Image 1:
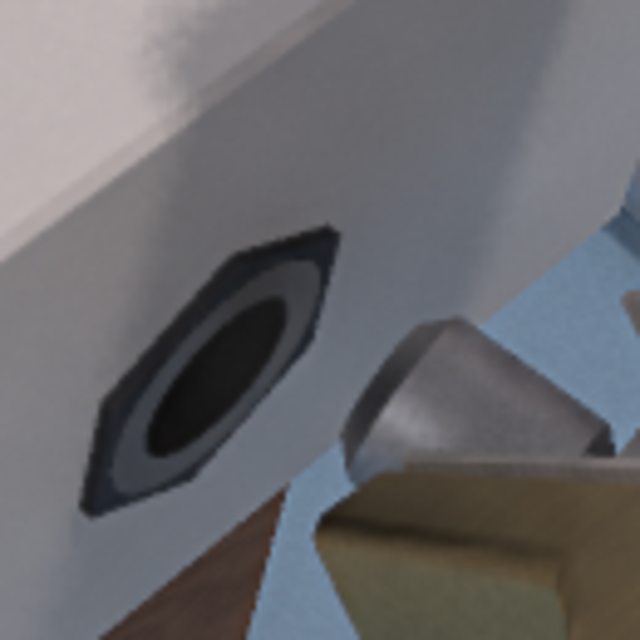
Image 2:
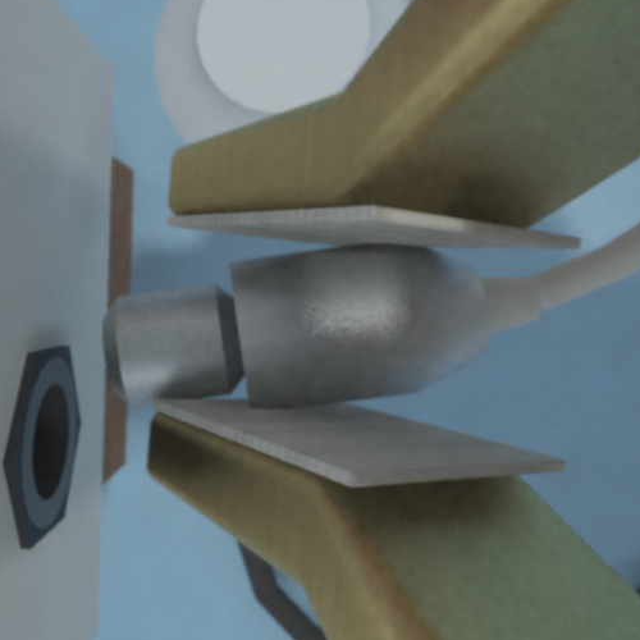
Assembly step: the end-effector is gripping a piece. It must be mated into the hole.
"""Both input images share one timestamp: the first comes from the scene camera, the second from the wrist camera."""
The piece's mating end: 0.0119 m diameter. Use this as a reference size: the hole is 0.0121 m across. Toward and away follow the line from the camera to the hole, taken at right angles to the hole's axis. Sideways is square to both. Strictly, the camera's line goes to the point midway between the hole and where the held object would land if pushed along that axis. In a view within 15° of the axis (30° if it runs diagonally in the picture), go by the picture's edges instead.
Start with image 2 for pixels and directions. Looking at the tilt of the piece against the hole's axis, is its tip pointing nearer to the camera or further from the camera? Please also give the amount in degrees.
Nearer, 3.8°

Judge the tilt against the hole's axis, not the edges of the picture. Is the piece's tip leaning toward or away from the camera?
It's leaning toward the camera.

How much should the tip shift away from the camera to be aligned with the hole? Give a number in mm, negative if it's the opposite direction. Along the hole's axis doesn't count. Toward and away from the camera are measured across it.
-1.6

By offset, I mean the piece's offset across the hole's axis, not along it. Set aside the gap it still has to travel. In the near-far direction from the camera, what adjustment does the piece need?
Move it nearer the camera.

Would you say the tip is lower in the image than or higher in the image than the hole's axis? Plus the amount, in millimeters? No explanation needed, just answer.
Higher, 9.5 mm

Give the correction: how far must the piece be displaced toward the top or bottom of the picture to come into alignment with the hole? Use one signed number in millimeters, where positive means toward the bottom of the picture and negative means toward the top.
+9.5 mm

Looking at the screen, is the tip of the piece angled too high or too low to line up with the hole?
Too low

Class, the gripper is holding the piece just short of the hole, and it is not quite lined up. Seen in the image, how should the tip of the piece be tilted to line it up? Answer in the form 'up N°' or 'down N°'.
up 10.1°
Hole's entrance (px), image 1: [216, 377]
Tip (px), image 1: [380, 380]
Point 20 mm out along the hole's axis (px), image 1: [473, 608]
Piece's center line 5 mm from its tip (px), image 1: [450, 431]
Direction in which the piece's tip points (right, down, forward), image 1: [-0.77, -0.54, 0.33]
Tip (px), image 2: [110, 353]
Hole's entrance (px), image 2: [51, 440]
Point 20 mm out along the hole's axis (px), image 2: [242, 454]
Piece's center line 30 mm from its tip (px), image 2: [393, 316]
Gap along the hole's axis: 5.4 mm
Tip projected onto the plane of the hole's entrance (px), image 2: [62, 351]
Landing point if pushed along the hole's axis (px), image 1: [314, 322]
